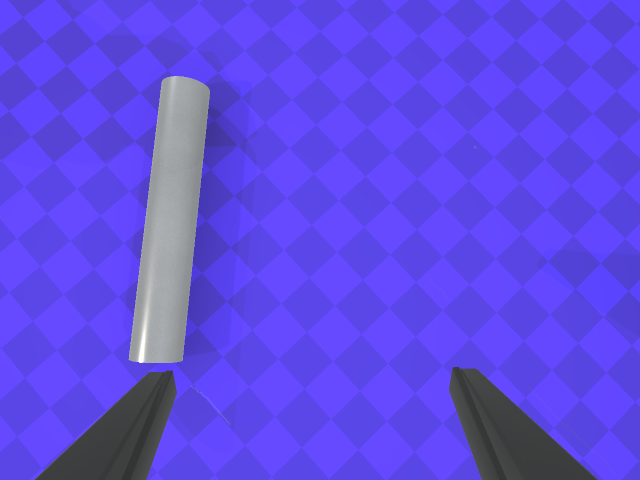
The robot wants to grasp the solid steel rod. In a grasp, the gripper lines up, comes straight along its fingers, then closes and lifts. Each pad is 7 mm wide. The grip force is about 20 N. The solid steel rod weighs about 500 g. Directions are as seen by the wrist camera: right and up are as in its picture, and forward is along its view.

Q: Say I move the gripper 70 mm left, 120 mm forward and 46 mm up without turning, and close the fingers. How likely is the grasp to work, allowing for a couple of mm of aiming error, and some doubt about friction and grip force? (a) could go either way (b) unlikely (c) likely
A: c

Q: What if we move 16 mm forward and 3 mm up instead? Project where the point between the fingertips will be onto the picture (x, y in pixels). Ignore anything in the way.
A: (314, 350)

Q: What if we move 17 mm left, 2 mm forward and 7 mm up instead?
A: (243, 350)
